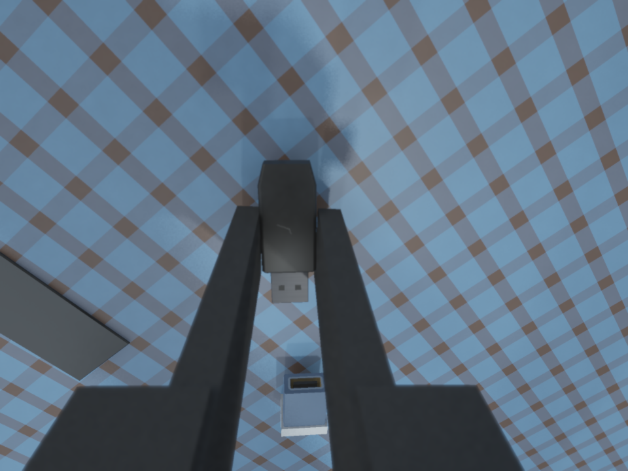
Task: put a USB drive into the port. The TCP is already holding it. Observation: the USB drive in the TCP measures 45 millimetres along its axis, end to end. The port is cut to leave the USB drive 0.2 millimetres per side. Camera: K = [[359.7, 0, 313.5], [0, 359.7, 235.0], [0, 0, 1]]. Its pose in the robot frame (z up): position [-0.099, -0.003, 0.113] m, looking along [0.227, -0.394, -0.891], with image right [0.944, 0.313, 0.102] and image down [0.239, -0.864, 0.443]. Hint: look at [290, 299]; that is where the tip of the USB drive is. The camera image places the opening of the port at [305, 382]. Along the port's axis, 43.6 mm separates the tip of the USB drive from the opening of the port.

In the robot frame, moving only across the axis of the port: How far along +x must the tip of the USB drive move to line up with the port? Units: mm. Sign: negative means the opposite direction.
7.1
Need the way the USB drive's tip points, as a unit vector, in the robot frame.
[0.30, -0.95, 0.11]
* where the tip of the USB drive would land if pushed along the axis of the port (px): [287, 392]
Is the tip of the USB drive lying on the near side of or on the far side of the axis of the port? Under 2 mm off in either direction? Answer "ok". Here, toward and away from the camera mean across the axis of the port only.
near side
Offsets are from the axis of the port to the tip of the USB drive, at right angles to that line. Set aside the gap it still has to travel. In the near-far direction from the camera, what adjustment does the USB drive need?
Move it farther from the camera.
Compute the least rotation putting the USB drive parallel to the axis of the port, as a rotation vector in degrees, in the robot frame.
[6, 2, -2]
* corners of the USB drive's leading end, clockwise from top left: [272, 296], [308, 295], [308, 302], [271, 303]
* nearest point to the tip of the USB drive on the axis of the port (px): [311, 292]
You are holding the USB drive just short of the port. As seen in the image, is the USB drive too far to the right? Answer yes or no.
No
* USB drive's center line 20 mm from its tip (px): [288, 243]
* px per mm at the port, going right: 2.5
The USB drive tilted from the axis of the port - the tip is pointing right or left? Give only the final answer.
right
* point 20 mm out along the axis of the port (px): [308, 344]
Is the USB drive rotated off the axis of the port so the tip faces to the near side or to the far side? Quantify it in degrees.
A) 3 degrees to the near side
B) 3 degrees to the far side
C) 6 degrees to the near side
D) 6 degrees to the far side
C
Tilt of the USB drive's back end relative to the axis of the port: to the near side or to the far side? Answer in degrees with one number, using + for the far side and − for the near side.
6
